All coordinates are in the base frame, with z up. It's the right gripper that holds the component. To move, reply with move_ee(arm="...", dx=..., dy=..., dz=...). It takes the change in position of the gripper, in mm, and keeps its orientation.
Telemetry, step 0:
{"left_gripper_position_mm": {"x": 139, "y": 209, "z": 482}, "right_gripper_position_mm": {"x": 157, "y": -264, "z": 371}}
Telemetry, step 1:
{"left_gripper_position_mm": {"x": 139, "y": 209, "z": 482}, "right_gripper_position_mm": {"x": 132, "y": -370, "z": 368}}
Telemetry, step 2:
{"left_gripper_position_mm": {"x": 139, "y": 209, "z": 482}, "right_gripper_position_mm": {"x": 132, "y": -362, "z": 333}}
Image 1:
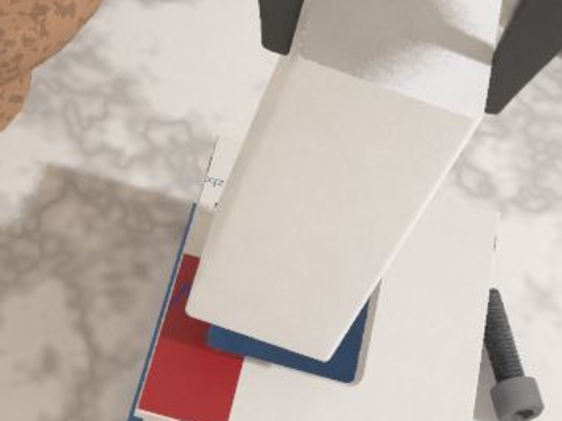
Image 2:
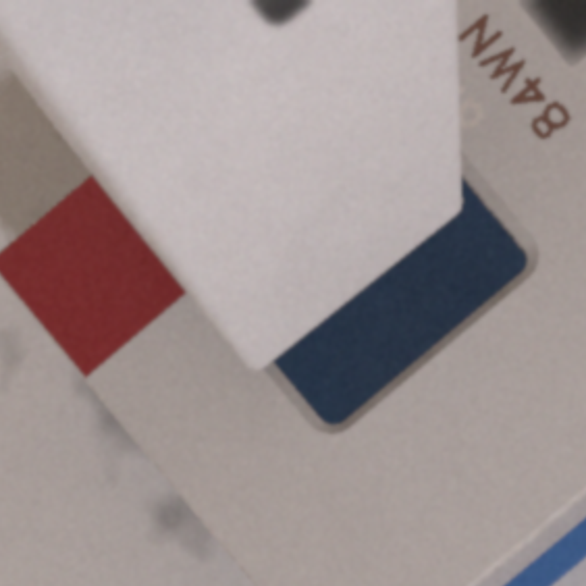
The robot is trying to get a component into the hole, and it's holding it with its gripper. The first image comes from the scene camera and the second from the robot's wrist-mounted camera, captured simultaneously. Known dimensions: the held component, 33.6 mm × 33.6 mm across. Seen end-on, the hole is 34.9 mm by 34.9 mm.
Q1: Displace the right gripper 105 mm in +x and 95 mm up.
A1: move_ee(arm="right", dx=105, dy=0, dz=95)
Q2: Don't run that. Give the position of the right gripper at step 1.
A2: {"x": 132, "y": -370, "z": 368}
